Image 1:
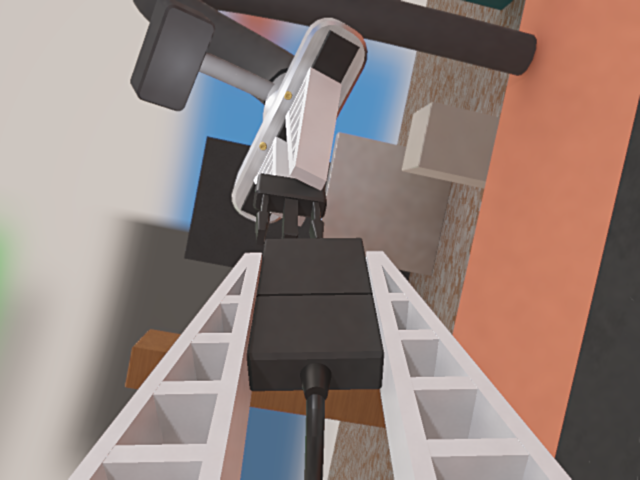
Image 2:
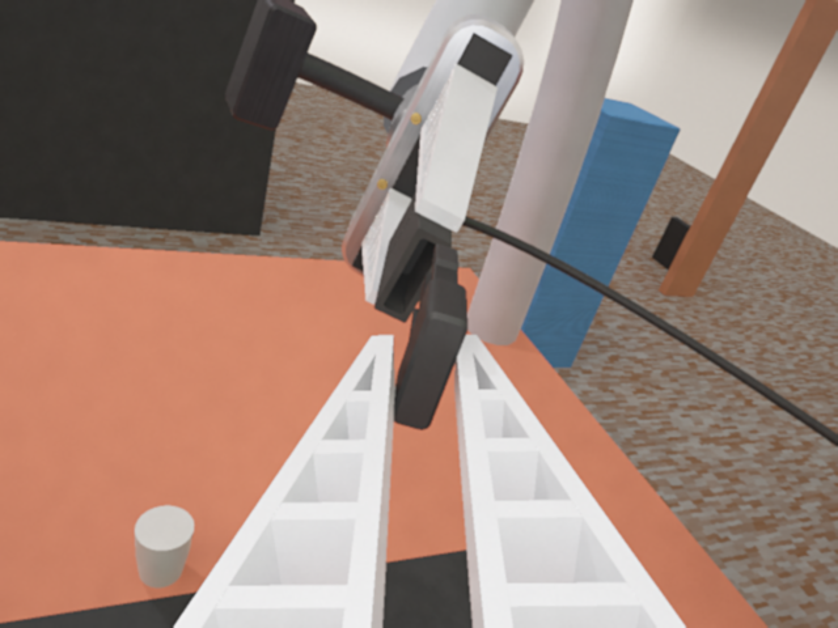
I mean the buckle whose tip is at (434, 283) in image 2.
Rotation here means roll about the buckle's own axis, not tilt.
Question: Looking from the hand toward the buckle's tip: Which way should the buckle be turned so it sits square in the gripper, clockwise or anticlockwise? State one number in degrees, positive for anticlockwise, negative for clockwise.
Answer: 17.9
